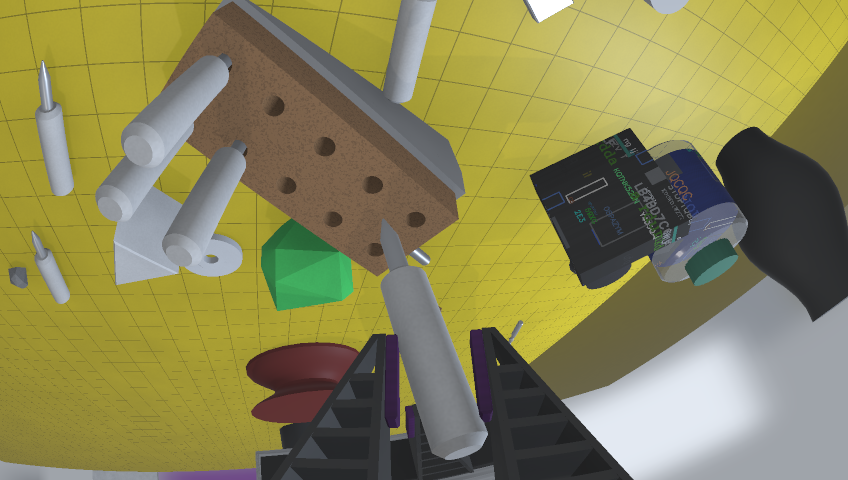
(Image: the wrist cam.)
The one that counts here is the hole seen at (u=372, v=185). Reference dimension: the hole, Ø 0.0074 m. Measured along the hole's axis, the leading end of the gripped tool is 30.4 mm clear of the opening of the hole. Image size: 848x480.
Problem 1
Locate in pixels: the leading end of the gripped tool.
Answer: (383, 219)
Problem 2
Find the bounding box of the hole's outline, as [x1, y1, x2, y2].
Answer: [361, 176, 382, 193]
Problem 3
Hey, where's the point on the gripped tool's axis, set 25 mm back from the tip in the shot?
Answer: (406, 290)
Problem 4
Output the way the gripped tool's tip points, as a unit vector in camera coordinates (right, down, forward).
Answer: [-0.30, -0.70, 0.64]
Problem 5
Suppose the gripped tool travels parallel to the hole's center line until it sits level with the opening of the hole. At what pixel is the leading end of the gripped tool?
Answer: (387, 161)
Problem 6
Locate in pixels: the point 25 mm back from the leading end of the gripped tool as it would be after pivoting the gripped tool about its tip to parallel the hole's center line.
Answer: (379, 288)
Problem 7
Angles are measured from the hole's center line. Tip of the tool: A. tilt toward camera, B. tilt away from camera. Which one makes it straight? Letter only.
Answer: B
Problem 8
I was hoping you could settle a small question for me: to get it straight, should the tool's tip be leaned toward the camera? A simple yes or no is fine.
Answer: No
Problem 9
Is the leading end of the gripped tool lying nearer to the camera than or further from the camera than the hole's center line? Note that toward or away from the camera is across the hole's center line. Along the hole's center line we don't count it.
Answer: Nearer
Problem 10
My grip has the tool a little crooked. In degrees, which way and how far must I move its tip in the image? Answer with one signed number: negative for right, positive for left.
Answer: -15°
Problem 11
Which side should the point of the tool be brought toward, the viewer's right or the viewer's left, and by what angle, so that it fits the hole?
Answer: The viewer's right, 15°
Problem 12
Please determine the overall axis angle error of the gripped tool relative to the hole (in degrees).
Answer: 15
